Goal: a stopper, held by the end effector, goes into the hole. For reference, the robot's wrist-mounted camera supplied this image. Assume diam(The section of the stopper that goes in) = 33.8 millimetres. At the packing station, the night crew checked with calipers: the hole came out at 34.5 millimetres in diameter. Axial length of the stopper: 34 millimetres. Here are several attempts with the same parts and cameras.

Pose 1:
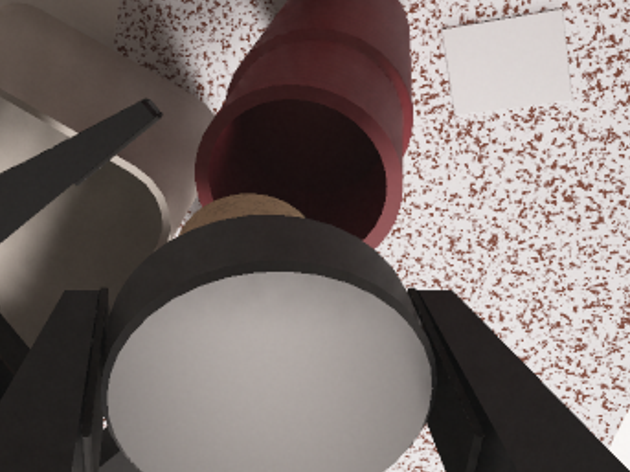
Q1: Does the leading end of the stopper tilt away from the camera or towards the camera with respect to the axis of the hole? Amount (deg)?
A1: 1° towards
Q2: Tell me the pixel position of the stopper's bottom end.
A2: [245, 255]

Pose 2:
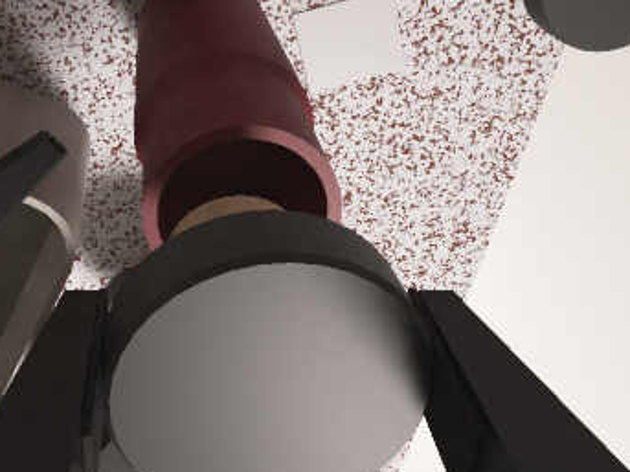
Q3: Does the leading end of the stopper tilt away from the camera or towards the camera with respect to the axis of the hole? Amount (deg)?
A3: 1° away
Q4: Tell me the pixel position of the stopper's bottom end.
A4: [235, 258]

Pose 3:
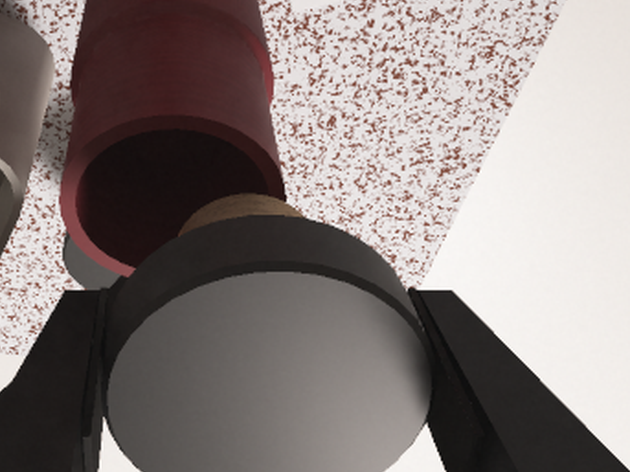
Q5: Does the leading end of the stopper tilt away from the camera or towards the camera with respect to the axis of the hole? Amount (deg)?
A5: 10° away
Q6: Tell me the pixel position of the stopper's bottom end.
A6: [245, 255]

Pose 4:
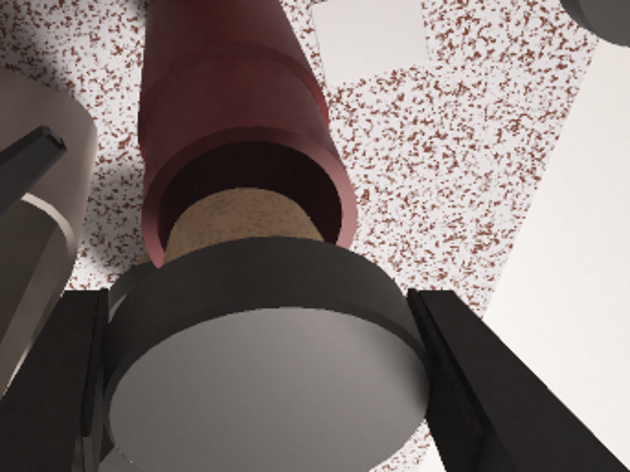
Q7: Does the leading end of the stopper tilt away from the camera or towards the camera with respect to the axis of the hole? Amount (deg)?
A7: 9° towards
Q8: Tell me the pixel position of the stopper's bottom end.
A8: [241, 243]

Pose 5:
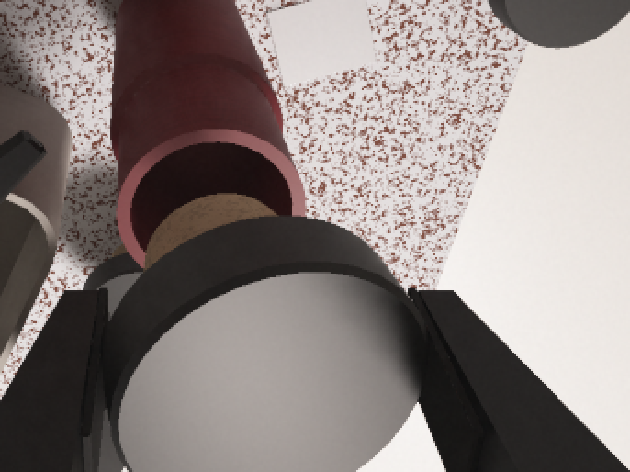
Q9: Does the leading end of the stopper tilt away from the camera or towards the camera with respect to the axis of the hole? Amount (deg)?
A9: 2° towards
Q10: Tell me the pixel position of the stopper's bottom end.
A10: [215, 254]

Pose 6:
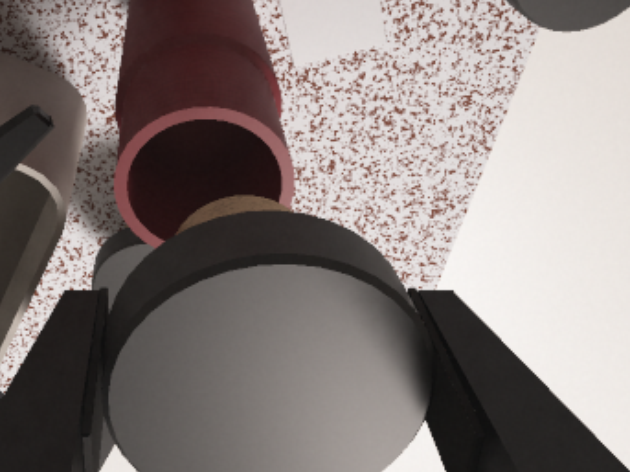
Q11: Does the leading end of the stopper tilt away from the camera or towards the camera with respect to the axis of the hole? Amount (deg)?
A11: 4° away
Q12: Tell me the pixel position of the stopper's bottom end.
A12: [240, 257]

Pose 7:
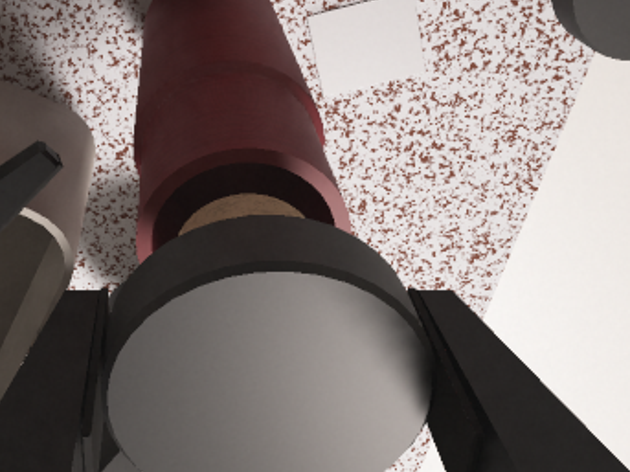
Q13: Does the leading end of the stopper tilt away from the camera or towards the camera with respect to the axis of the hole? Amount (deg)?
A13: 0°
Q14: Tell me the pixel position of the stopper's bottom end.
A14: [245, 255]

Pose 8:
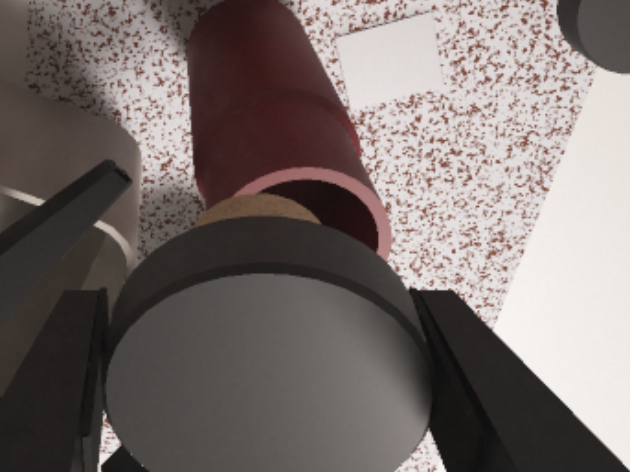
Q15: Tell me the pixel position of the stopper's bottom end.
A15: [257, 254]
